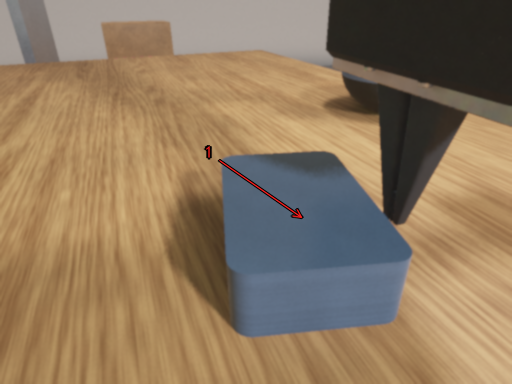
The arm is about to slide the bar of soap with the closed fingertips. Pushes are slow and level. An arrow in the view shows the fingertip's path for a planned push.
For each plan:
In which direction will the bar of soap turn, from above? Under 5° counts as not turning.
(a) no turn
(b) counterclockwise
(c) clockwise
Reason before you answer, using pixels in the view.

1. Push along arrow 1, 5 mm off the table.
Center of mass: (293, 221)
Path: (219, 160) to (301, 217)
Looking along the push, its line passes 14 mm left of the center of mass.
Pushing on the left turns it clockwise.
Answer: c
